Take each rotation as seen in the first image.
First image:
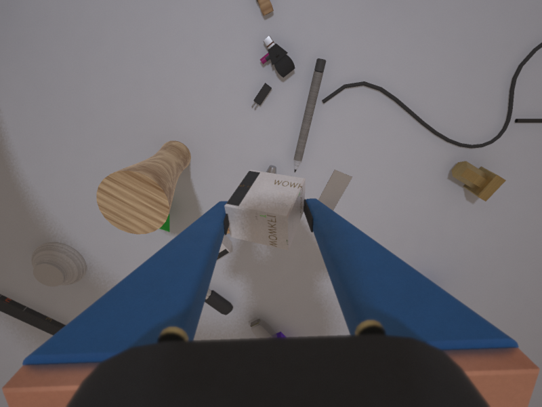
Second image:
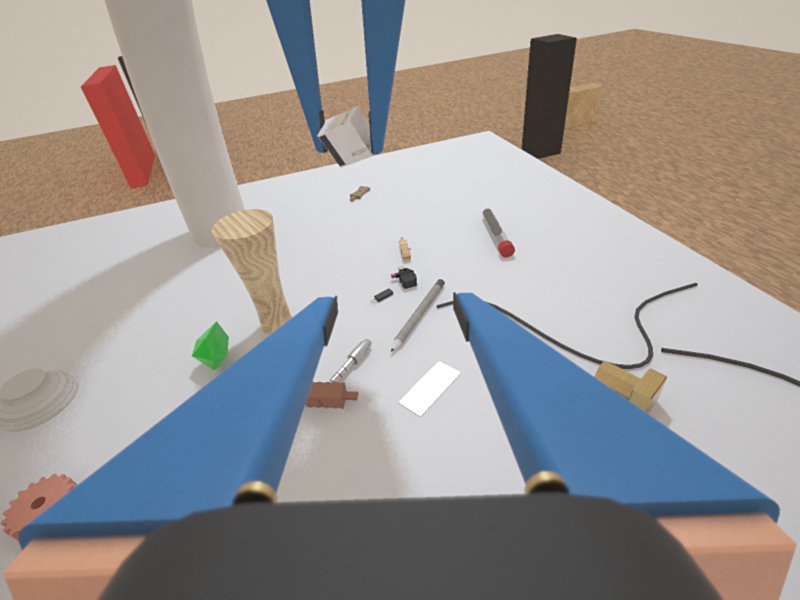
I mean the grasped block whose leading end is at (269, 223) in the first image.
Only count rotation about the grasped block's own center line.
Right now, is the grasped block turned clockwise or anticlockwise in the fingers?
clockwise
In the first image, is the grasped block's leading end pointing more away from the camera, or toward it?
away
